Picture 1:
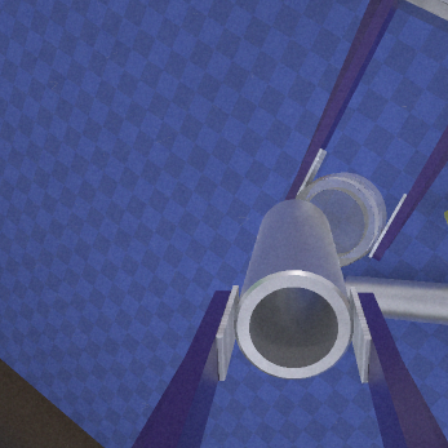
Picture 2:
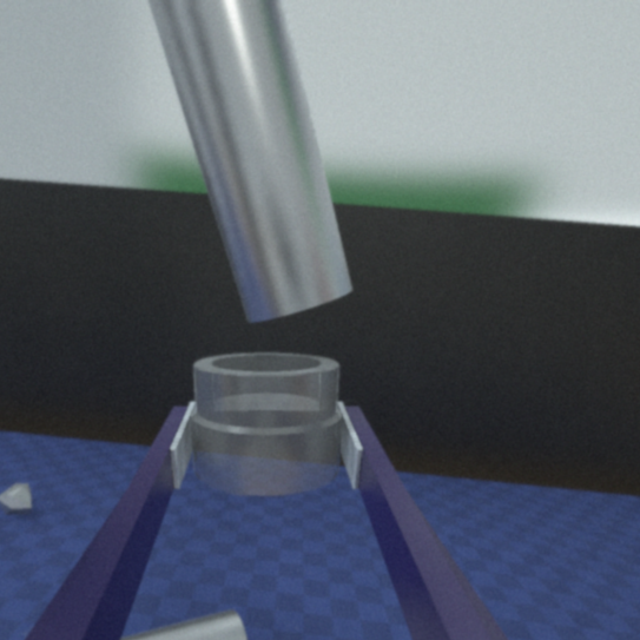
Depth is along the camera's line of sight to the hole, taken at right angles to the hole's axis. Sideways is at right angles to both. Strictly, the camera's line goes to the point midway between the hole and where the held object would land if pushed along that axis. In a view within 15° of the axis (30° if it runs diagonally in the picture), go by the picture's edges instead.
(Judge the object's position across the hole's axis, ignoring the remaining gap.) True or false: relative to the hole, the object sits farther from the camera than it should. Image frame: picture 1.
True
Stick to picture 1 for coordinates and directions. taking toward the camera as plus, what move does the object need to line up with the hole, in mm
+12.9 mm
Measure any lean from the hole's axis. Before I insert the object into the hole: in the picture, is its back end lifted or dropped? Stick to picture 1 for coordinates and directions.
Dropped
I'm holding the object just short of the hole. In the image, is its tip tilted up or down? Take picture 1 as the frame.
Up
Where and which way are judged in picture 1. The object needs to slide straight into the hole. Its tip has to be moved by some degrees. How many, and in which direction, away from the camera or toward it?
12 degrees, toward the camera.
